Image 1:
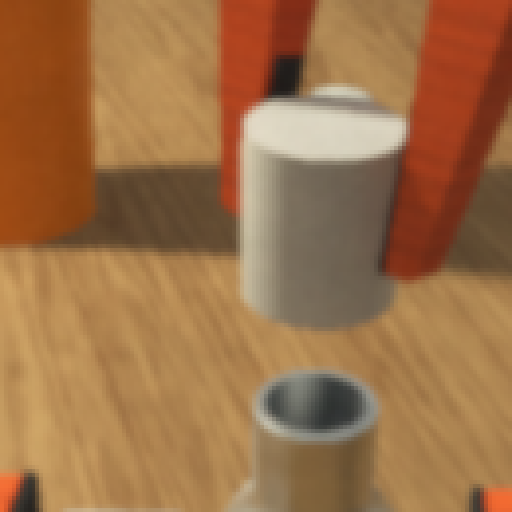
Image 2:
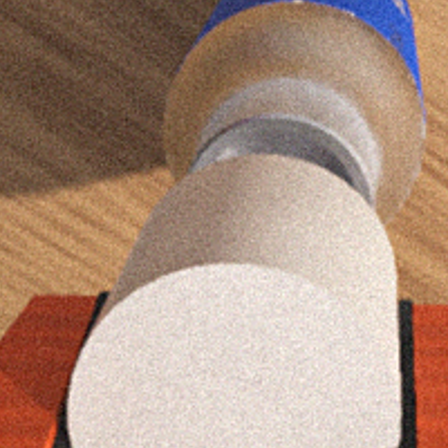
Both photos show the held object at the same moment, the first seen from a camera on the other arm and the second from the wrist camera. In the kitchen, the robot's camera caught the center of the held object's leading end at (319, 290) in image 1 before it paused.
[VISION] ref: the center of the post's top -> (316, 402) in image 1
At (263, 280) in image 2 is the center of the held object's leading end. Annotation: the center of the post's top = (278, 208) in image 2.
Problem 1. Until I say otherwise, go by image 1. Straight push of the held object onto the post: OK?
Yes. It's lined up and straight, so push it straight on.
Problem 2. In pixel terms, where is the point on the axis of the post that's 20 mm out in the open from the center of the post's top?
(319, 305)
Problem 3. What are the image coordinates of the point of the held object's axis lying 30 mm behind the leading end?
(325, 127)
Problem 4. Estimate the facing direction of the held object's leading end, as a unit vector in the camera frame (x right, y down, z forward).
[-0.05, 0.87, 0.49]
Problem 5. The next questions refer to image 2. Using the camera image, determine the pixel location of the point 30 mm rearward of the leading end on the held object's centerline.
(234, 419)
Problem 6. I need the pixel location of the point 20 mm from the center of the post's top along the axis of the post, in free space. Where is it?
(264, 271)
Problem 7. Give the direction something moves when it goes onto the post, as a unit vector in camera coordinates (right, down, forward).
[0.01, -0.23, 0.97]
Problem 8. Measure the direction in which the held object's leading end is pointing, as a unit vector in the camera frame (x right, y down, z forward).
[0.01, -0.23, 0.97]
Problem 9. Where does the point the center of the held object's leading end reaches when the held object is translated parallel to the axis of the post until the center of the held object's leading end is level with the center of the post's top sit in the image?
(279, 207)
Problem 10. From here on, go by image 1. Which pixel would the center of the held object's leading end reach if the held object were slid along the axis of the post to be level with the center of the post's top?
(314, 402)
